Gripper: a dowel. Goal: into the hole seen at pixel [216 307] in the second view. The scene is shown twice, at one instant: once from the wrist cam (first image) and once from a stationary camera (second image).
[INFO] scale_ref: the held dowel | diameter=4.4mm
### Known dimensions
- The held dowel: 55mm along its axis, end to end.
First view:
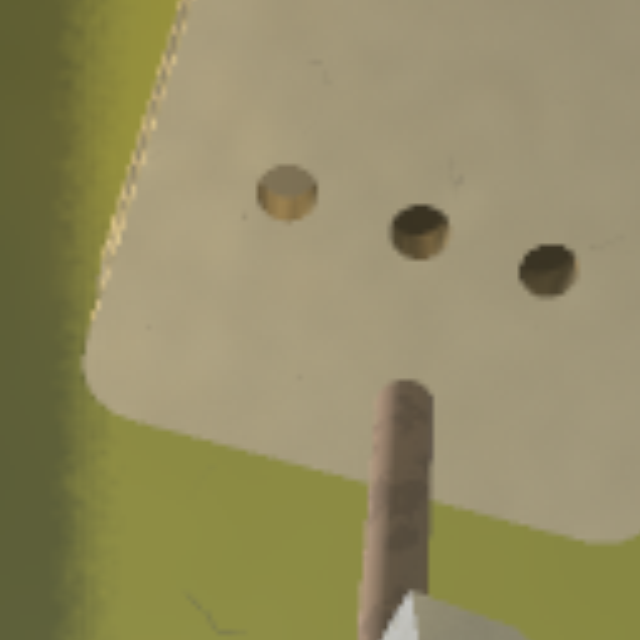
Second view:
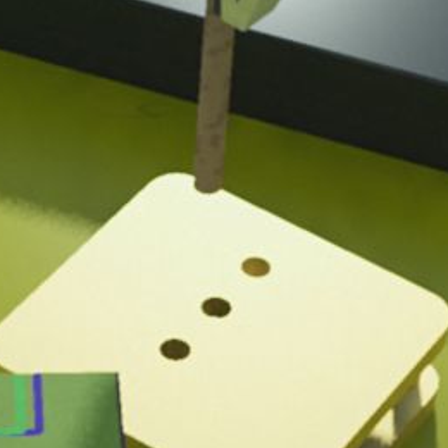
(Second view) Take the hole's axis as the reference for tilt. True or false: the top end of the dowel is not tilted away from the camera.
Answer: False
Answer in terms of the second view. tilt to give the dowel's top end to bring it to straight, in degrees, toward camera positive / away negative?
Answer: +4.2°
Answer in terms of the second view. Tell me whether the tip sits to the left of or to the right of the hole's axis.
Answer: Left
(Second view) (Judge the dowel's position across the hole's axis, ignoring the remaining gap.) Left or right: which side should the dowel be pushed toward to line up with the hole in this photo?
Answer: right
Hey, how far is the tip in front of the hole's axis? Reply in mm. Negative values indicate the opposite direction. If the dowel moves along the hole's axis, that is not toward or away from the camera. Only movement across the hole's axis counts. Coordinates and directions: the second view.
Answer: -2.9
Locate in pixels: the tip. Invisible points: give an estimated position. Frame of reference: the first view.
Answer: (404, 404)
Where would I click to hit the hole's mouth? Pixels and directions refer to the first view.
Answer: (420, 232)
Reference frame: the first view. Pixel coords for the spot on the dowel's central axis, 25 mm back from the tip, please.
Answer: (393, 602)
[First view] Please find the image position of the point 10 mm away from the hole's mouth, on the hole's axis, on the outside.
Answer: (426, 286)
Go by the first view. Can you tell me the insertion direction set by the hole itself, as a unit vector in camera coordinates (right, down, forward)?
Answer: [-0.05, -0.51, 0.86]
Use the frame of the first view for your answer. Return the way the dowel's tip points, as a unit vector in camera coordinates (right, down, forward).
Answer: [0.02, -0.52, 0.85]
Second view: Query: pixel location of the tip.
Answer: (207, 186)
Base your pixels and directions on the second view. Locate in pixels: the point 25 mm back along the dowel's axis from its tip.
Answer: (217, 50)
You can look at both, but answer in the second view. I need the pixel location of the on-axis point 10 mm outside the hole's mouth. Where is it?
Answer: (220, 262)
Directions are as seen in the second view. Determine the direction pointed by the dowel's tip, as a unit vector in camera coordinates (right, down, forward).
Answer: [-0.07, 0.74, 0.67]
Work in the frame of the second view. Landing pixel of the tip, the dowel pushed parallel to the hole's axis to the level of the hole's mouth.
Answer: (198, 293)
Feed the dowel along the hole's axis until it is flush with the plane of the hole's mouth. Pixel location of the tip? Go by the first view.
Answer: (393, 270)
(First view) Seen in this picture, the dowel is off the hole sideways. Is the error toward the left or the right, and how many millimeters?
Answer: Toward the left, 2.6 mm
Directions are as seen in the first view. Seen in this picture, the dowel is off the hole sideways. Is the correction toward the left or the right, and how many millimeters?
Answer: Toward the right, 2.6 mm
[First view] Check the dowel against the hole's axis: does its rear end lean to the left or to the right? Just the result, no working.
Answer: Left
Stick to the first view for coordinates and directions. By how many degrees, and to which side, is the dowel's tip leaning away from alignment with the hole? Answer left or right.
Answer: 4.2 degrees, right
